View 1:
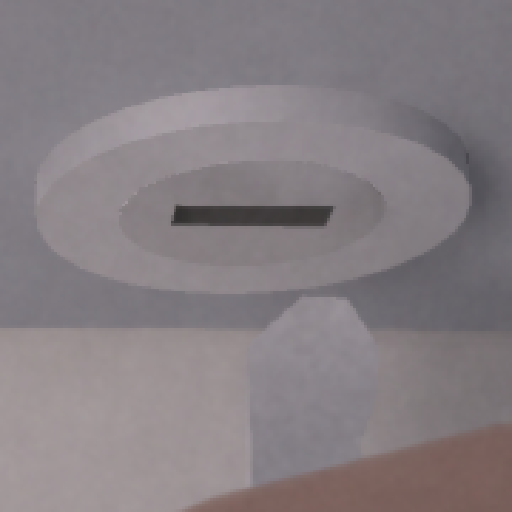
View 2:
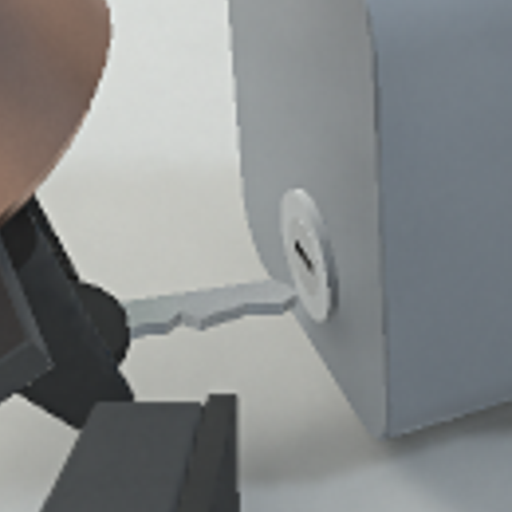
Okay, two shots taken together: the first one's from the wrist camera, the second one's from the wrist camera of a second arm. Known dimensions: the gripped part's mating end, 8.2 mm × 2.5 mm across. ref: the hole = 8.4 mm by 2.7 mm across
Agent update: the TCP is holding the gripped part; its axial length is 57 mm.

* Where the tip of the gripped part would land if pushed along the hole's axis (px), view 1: [317, 247]
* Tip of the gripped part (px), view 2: [294, 295]
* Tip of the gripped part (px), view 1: [320, 307]
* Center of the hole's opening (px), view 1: [251, 215]
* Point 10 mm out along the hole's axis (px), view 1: [258, 391]
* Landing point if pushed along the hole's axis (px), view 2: [314, 290]
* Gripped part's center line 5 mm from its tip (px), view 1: [322, 389]
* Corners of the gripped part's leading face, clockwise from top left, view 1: [302, 296], [347, 298], [339, 318], [295, 316]
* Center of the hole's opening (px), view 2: [304, 256]

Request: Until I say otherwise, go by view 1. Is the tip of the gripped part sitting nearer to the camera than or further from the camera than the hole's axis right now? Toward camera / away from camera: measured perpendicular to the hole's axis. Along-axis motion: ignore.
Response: Further

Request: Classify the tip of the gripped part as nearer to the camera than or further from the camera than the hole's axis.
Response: Further

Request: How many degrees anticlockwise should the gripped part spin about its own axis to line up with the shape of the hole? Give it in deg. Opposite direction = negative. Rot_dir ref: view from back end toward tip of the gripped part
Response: 0.0
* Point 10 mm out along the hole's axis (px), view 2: [249, 271]
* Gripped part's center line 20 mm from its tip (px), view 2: [181, 313]
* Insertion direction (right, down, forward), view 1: [0.00, -0.96, 0.30]
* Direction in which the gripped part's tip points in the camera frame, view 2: [0.93, -0.08, 0.35]

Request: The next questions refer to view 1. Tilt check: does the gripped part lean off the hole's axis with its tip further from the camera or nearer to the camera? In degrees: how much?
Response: 6.6 deg further

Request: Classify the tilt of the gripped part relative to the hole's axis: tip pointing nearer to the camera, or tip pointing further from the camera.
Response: Further
